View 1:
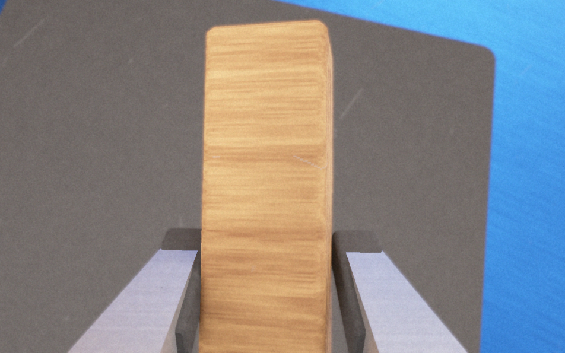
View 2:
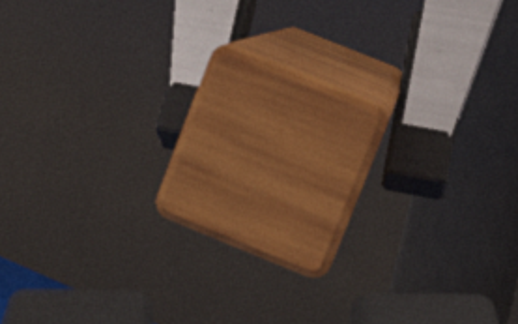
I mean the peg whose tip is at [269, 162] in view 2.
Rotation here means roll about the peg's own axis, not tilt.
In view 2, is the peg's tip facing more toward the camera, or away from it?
Toward

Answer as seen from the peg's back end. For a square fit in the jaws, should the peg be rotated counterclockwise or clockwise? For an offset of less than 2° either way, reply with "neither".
Clockwise
